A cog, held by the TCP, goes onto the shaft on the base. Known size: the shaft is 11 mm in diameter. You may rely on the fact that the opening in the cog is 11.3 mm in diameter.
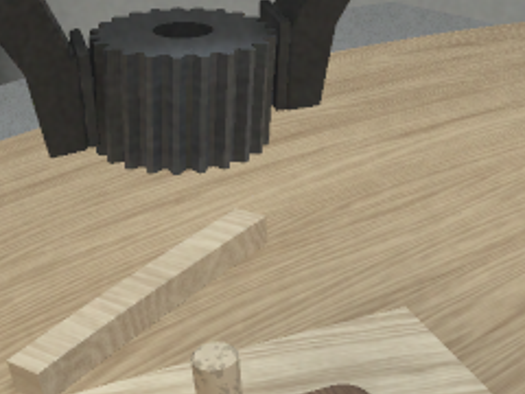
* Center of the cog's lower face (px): (181, 136)
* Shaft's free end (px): (214, 353)
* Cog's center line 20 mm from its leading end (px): (182, 39)
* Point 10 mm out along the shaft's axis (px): (209, 315)
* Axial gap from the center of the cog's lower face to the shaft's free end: 51.4 mm
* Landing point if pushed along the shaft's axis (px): (205, 351)
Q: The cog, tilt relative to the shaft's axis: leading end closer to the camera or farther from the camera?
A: Farther
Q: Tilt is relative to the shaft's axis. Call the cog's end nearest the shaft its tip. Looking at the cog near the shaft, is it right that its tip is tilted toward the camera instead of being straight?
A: No
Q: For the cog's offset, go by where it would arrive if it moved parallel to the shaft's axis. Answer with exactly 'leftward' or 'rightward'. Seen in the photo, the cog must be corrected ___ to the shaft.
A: rightward
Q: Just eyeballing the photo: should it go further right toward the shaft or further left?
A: It should go further right.
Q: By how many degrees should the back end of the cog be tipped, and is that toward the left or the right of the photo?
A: 5.0°, toward the left.
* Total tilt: 7.1°
